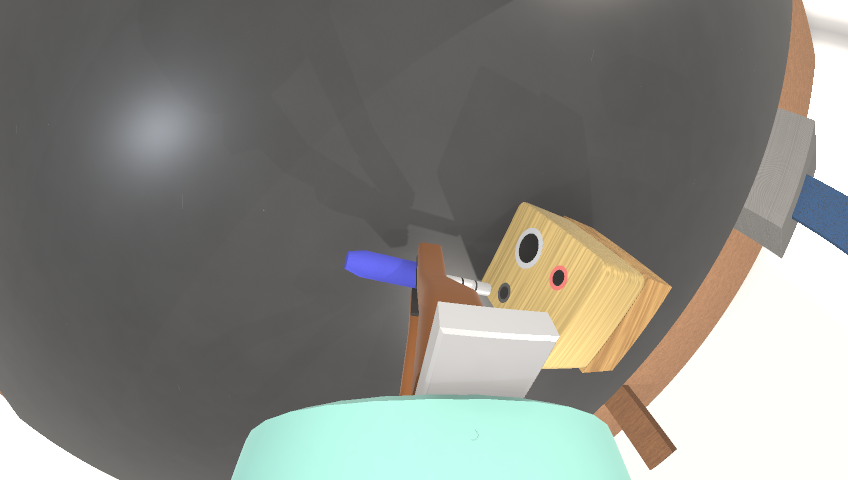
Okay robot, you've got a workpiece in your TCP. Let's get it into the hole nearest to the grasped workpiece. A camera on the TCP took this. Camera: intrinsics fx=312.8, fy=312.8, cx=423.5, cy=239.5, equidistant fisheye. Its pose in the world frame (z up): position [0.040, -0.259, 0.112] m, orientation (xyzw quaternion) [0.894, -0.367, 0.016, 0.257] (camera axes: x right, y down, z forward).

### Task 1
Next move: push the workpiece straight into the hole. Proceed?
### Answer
Yes. It's lined up and straight, so guide it straight in.
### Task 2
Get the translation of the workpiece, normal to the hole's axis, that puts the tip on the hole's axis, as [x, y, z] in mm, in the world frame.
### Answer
[-0.1, 0.0, -0.2]
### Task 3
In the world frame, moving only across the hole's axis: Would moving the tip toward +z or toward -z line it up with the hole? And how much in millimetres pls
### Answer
0.2 mm -z
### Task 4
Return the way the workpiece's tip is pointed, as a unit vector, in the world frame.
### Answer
[0.45, -0.89, 0.00]
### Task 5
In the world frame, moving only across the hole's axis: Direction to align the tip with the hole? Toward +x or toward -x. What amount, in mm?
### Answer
0.1 mm -x
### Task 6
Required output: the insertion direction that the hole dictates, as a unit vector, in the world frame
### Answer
[0.45, -0.89, 0.00]
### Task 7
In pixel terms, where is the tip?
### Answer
[489, 289]
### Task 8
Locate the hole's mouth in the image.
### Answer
[504, 292]
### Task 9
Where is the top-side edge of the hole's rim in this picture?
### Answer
[505, 286]
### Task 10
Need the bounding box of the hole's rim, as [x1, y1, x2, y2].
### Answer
[499, 286, 508, 299]
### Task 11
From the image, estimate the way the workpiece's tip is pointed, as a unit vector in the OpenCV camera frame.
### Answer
[0.91, 0.23, 0.34]
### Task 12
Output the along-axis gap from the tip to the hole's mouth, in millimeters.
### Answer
9.6
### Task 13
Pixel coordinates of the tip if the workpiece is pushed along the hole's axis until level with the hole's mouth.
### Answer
[504, 292]
